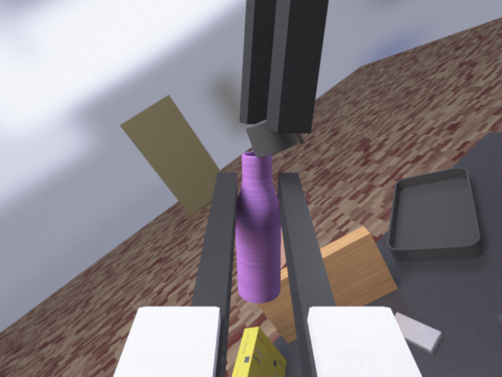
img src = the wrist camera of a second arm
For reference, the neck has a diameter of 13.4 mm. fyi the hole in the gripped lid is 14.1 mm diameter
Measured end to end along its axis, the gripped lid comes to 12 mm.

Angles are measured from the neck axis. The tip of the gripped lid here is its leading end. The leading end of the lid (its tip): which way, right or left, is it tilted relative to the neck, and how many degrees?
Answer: Right, 19°

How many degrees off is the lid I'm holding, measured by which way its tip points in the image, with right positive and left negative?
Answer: 19°

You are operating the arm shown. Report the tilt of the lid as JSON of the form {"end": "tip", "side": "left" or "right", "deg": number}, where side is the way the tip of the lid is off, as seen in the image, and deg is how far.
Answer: {"end": "tip", "side": "right", "deg": 19}

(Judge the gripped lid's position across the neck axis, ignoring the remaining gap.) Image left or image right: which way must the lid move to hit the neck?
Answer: Image left

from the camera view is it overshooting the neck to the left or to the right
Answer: to the right
